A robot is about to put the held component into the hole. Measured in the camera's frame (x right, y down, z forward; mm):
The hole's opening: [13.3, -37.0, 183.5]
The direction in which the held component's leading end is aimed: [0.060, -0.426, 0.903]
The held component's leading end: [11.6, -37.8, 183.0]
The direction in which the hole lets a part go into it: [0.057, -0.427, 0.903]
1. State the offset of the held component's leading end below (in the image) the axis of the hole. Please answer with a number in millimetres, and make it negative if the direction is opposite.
-0.9
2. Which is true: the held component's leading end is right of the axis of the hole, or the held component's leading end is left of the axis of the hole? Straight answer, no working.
left
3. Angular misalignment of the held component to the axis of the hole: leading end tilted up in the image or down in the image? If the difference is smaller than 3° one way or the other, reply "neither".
neither
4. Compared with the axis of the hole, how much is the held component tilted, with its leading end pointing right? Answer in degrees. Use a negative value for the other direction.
0
